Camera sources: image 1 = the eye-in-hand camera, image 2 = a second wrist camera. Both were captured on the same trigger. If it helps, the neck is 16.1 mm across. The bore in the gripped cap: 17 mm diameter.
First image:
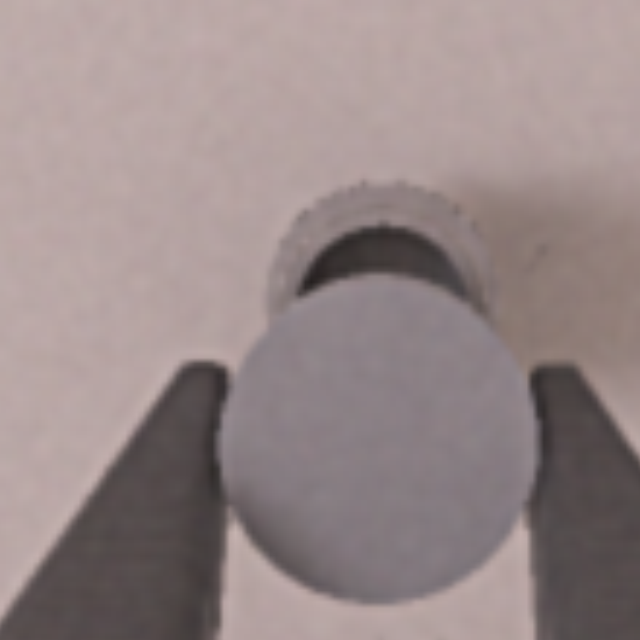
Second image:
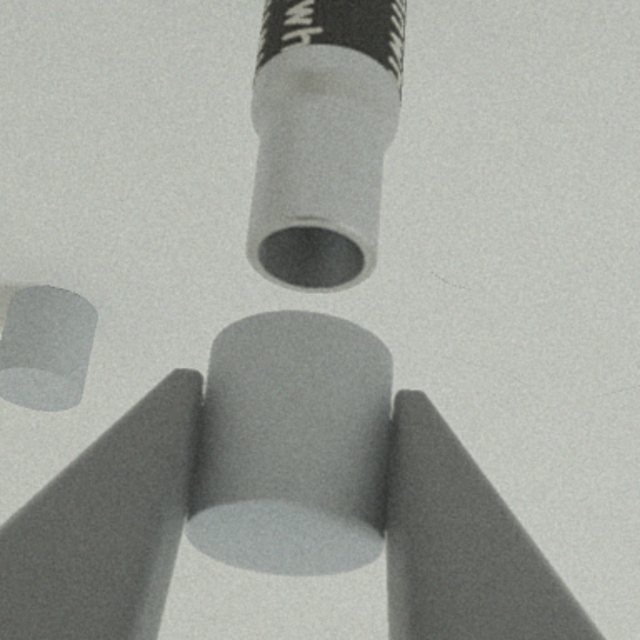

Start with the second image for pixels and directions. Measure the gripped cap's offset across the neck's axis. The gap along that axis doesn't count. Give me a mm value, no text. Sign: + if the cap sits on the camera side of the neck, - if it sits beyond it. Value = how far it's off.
7
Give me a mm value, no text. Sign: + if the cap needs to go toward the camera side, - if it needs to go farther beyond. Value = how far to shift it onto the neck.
-7
